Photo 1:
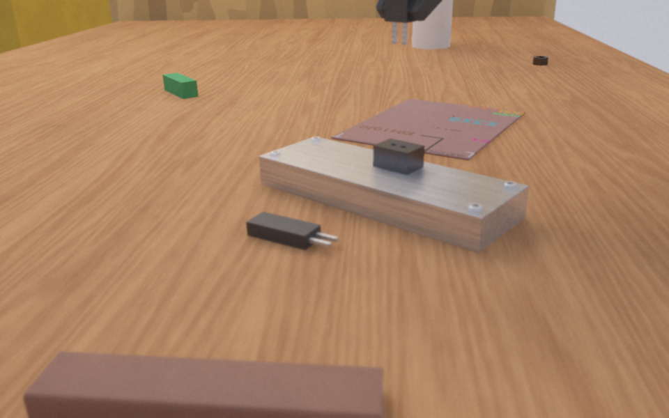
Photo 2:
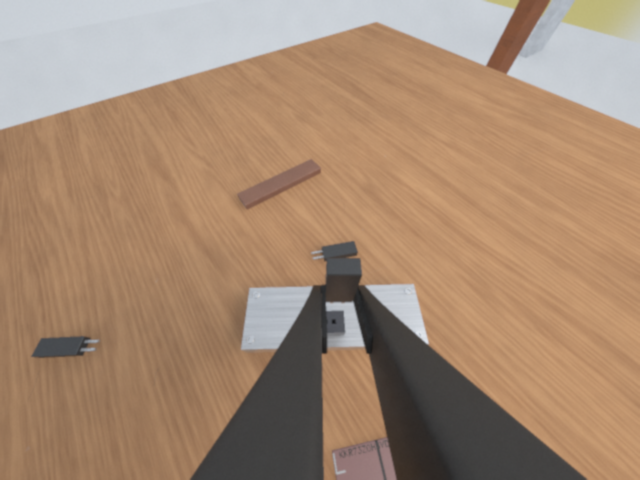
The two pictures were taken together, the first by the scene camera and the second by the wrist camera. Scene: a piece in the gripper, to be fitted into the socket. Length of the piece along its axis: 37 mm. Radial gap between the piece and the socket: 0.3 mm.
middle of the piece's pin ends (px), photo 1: [399, 44]
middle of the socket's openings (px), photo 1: [398, 145]
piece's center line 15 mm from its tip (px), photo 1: [400, 5]
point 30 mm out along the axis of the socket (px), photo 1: [400, 76]
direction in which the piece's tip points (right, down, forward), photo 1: [0.02, 0.92, 0.40]
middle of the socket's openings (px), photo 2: [329, 321]
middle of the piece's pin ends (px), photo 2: [337, 302]
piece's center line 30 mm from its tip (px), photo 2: [342, 274]
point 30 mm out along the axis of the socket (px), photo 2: [331, 307]
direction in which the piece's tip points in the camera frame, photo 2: [0.00, 0.53, 0.85]
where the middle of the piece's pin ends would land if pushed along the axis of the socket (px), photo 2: [332, 324]
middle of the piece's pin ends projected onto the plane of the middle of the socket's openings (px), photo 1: [397, 143]
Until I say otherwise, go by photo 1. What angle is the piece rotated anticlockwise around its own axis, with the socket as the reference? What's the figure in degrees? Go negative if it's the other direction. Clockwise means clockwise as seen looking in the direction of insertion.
-1
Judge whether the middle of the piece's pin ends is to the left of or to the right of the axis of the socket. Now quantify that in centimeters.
left, 0.06 cm
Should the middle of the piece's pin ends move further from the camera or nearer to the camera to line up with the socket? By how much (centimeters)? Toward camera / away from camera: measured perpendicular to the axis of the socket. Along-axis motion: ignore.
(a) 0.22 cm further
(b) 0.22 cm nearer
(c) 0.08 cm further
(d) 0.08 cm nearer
b
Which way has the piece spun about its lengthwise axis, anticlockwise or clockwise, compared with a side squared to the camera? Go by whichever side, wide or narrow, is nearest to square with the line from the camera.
clockwise
